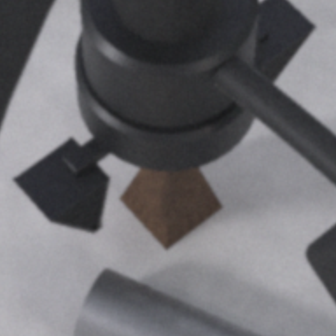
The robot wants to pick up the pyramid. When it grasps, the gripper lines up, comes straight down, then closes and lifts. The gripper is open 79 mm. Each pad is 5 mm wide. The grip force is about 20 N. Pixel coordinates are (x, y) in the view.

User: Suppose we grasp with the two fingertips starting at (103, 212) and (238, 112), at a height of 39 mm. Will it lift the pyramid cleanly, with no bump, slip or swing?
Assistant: Yes.
